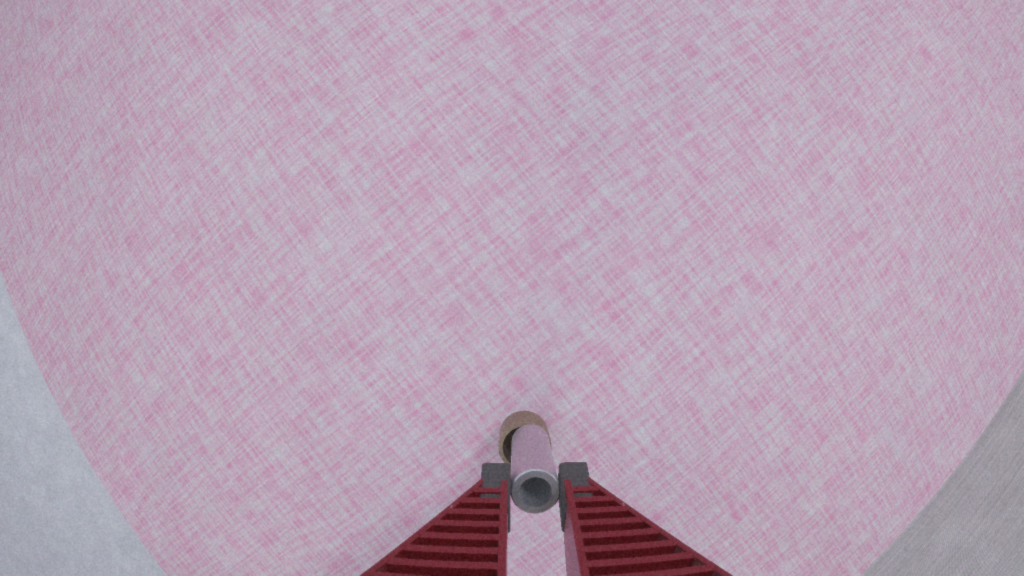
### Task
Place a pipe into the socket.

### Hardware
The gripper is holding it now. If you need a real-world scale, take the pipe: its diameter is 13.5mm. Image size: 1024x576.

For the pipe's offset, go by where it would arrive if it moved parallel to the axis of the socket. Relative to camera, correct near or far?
Far
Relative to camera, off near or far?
Near
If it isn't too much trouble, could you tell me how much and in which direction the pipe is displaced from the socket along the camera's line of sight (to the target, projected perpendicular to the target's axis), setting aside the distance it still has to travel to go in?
2 mm toward the camera
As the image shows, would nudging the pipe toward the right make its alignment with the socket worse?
Yes
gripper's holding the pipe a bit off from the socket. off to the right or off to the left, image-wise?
to the right
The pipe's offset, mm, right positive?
2 mm
